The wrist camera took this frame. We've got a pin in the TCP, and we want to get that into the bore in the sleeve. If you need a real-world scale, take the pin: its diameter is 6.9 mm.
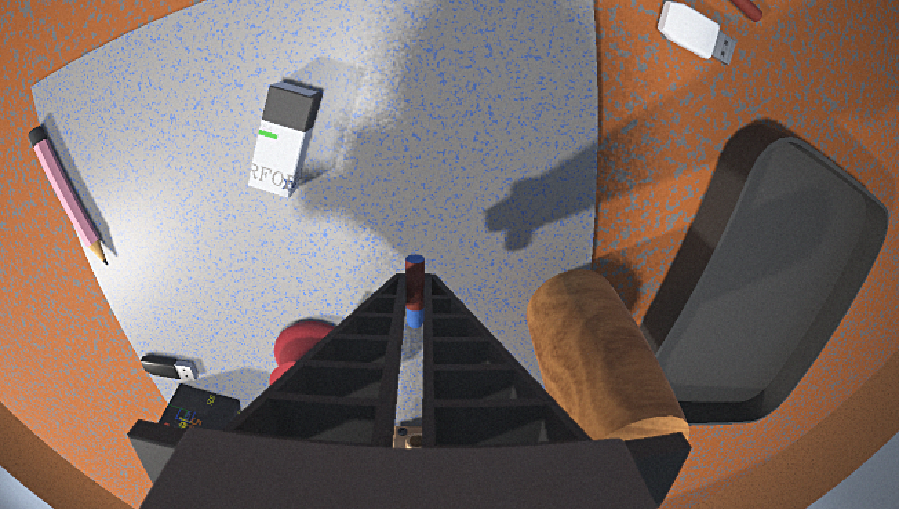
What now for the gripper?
It's lined up and straight, so push it straight in.
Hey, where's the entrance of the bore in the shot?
(416, 440)
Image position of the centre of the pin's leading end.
(415, 326)
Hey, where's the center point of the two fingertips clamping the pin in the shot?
(415, 285)
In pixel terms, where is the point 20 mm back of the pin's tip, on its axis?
(415, 284)
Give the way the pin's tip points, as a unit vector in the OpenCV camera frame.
[-0.01, 0.87, 0.49]
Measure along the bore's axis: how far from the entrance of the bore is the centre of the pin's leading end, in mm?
77.9 mm
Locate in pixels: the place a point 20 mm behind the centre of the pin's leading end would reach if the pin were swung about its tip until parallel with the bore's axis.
(415, 284)
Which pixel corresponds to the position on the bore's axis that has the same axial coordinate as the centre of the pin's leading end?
(416, 326)
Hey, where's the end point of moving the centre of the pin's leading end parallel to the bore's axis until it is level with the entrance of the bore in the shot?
(416, 440)
